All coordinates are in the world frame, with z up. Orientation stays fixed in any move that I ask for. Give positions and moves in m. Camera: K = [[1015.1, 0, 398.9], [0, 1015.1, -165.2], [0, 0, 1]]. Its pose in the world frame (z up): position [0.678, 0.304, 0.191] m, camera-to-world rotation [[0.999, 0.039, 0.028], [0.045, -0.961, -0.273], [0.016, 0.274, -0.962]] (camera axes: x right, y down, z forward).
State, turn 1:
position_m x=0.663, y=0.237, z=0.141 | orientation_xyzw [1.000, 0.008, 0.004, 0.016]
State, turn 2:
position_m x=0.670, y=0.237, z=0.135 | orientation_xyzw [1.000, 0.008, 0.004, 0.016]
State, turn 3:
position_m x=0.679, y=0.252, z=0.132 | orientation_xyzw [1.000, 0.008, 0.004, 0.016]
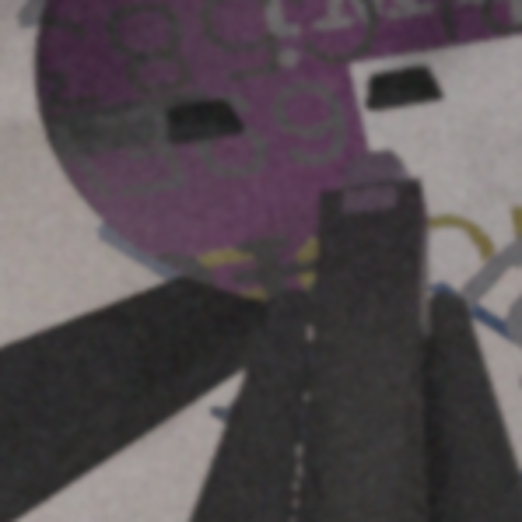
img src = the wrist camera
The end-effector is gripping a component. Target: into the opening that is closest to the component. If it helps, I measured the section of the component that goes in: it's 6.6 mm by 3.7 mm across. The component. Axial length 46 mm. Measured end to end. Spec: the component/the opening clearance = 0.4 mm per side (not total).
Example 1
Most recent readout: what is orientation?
[1.000, 0.008, 0.004, 0.016]
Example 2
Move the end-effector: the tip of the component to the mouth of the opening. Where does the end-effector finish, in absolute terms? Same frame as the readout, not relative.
x=0.681, y=0.256, z=0.126
